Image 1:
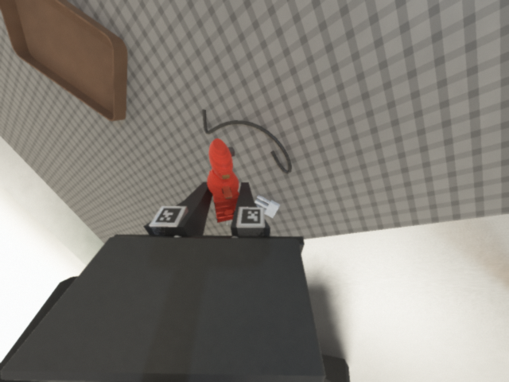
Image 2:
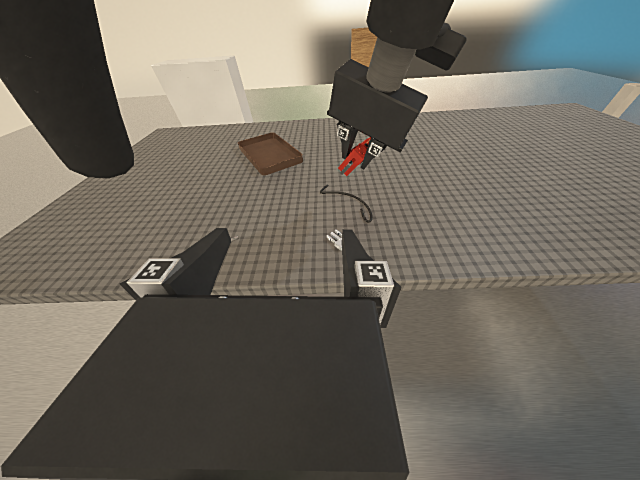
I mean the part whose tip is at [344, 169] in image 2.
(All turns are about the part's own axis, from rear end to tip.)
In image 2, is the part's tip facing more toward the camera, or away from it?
toward
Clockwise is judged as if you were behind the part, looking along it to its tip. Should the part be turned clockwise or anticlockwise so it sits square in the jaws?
clockwise
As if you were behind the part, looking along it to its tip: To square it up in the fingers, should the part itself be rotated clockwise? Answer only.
yes
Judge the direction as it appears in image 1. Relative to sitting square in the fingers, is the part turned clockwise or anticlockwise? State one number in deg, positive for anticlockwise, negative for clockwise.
+19
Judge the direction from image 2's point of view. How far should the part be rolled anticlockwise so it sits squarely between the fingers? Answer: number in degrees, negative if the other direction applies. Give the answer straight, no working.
+19
